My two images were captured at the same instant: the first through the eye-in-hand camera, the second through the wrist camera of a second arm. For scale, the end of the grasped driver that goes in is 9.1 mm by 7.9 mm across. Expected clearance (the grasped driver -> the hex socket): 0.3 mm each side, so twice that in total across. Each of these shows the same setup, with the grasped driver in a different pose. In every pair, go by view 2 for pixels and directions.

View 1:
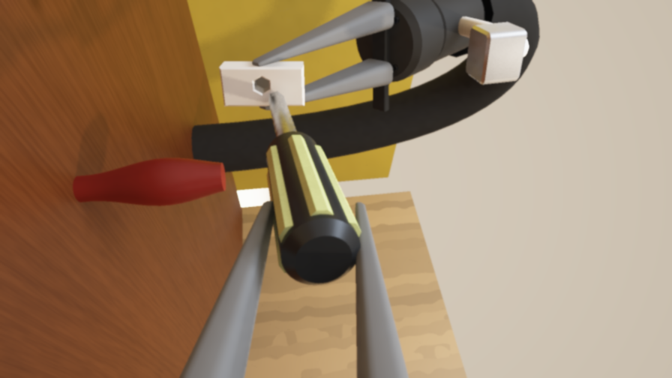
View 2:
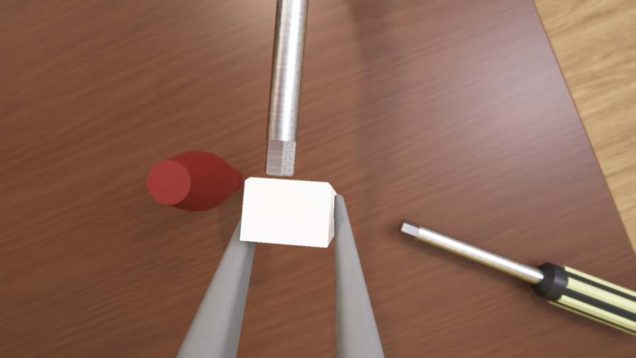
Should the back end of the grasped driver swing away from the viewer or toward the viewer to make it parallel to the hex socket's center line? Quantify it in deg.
away, 8.6 deg
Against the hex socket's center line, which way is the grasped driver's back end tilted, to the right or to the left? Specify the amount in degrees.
right, 0.3 deg
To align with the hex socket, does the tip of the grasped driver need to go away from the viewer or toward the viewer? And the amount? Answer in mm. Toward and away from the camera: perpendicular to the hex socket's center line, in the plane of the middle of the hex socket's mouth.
away, 6 mm
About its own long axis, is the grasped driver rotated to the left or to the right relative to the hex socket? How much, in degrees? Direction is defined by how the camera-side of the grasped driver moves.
left, 11.3 deg
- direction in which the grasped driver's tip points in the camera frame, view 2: [-0.09, 0.99, 0.07]

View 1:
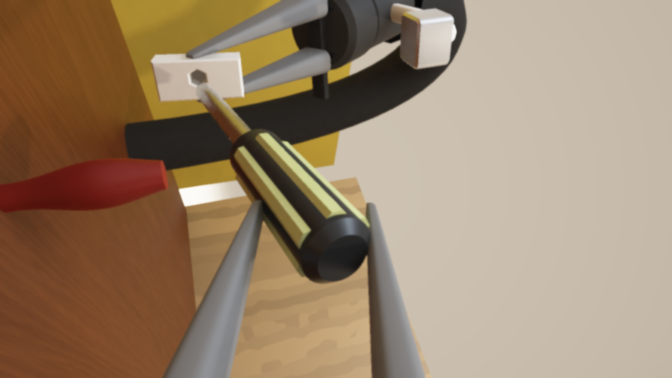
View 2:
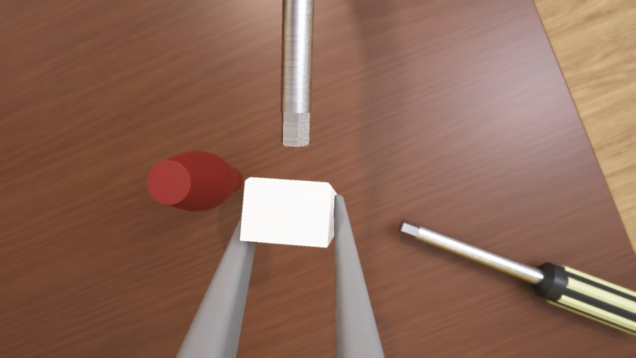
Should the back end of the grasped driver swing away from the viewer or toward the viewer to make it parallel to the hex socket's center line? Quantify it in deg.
away, 16.3 deg
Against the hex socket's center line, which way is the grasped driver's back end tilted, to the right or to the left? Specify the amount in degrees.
left, 2.9 deg
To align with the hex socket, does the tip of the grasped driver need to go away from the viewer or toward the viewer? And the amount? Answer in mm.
away, 3 mm
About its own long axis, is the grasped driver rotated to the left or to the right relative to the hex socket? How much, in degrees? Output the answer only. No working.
left, 11.7 deg
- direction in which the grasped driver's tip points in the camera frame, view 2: [-0.04, 0.98, 0.20]

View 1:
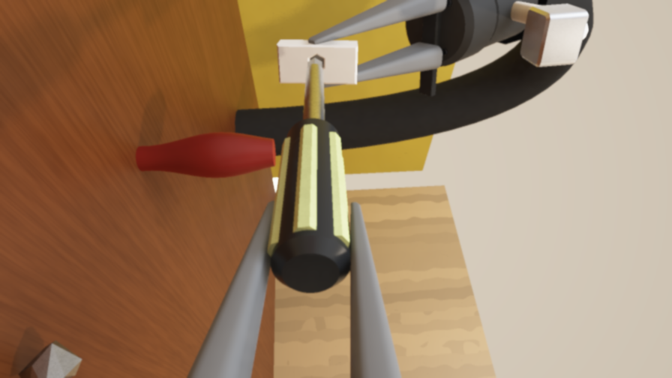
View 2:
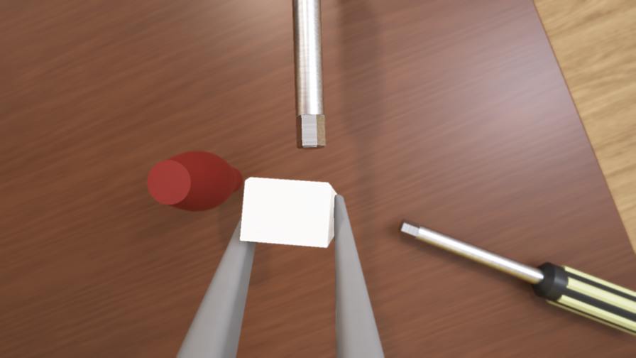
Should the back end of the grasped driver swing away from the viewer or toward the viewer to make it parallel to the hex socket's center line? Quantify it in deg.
away, 2.8 deg
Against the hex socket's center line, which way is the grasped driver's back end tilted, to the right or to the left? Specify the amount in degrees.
left, 6.2 deg
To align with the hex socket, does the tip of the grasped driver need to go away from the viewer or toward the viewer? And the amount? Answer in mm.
0 mm
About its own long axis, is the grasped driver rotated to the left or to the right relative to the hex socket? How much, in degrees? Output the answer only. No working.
0.0 deg
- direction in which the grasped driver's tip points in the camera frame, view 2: [0.03, 1.00, -0.03]

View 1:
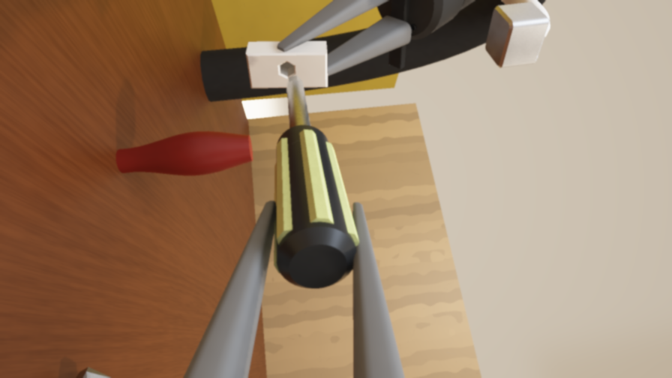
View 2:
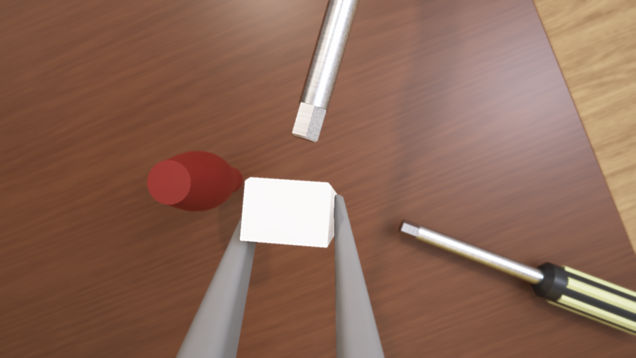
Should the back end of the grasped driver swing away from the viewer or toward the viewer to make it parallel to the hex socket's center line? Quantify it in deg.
away, 5.7 deg
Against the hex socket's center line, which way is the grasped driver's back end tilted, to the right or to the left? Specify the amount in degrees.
right, 11.7 deg
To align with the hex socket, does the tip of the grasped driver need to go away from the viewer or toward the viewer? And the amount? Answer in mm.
away, 5 mm
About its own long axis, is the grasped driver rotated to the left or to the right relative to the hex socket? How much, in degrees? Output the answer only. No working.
left, 17.4 deg
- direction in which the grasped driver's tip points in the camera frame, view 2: [-0.28, 0.96, 0.01]

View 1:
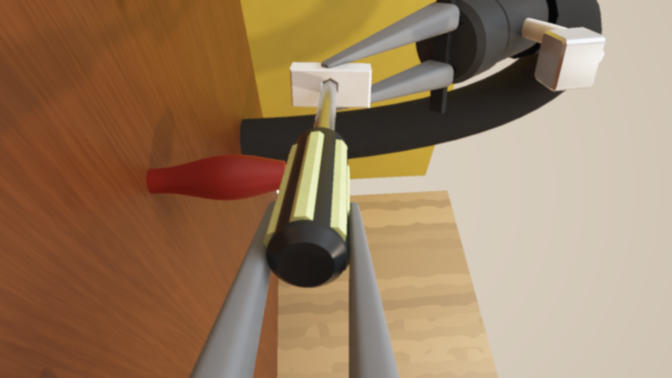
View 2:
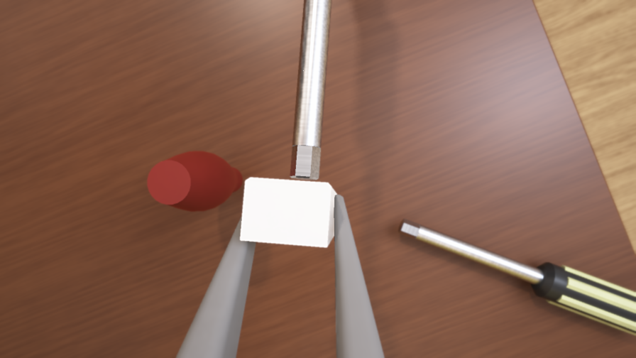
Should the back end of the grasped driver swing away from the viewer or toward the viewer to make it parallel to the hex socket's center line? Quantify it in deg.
0.0 deg
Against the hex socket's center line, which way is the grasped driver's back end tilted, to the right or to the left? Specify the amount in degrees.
0.0 deg
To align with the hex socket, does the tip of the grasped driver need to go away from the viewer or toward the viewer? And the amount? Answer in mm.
0 mm
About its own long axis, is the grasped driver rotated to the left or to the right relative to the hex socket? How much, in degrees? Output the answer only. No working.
0.0 deg
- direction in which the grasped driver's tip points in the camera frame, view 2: [-0.07, 0.99, -0.08]
